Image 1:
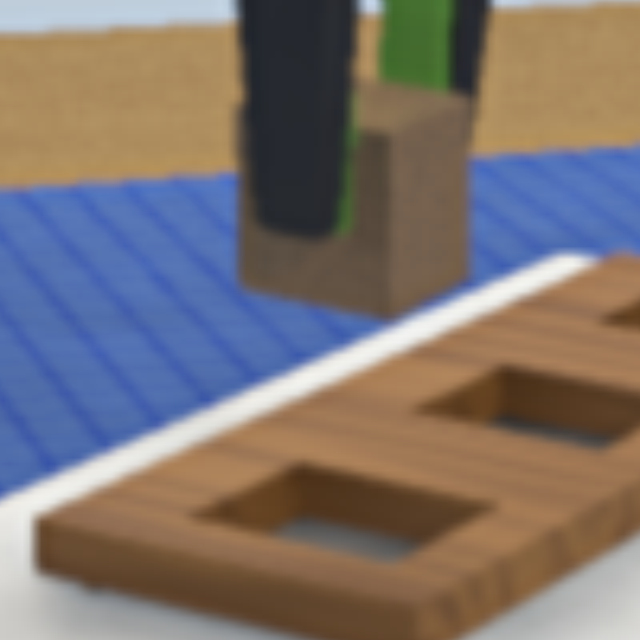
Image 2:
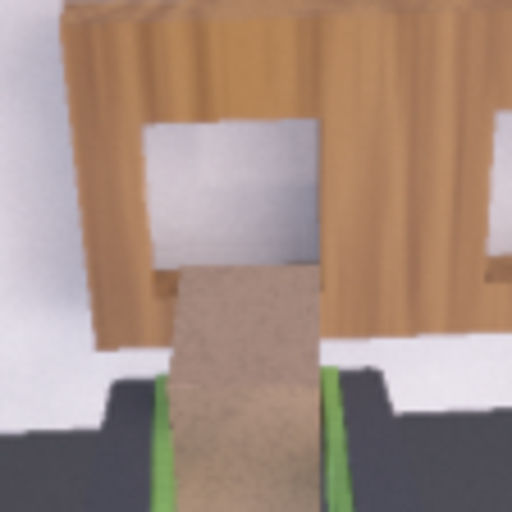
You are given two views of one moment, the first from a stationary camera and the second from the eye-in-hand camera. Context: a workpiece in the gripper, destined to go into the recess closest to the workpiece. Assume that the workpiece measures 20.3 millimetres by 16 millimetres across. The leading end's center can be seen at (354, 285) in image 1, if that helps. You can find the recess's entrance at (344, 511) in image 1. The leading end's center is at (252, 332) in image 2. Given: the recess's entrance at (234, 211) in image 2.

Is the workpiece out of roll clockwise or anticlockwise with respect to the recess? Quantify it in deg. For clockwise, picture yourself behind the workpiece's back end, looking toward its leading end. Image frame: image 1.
0.0 deg
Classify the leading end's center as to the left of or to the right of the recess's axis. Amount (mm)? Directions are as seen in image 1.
1.0 mm right
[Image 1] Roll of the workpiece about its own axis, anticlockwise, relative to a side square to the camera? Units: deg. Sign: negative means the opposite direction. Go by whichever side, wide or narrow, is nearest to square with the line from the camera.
-33.7
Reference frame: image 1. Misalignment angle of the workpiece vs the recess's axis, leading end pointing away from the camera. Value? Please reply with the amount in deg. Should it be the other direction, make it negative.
3.7
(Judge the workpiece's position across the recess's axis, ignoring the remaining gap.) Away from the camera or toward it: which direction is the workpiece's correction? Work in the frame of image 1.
Toward the camera.
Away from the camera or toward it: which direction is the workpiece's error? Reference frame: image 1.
Away from the camera.
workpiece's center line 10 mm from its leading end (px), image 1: (353, 200)
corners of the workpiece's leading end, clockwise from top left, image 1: (238, 290), (319, 249), (469, 280), (392, 323)
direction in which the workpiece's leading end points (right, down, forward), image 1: [-0.01, 0.94, 0.35]
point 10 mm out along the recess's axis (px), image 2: (235, 254)
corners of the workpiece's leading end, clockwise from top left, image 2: (181, 264), (319, 263), (320, 395), (190, 396)
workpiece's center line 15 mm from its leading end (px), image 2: (248, 416)
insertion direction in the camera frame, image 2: [-0.08, -0.56, 0.82]
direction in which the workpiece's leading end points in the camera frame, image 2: [-0.01, -0.58, 0.82]
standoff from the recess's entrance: 26.3 mm
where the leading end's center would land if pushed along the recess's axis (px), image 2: (247, 211)
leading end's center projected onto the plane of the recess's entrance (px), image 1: (353, 507)
